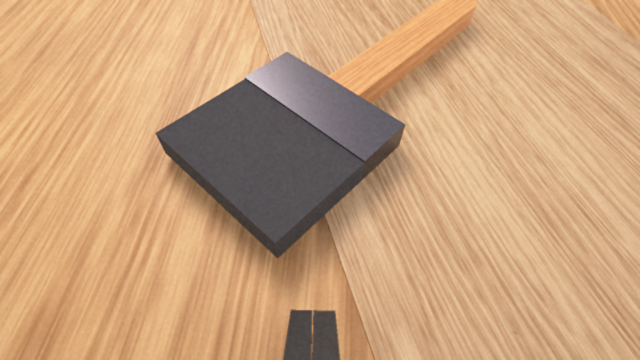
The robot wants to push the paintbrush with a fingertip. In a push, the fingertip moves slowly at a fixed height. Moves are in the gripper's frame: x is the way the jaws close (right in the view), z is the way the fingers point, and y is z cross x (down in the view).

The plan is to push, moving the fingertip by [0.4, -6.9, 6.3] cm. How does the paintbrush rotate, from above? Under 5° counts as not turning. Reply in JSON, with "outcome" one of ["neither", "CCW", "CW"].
{"outcome": "CW"}

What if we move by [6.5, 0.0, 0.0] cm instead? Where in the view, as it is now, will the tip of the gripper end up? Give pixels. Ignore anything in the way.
[541, 348]

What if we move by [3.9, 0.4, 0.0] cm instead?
[452, 358]
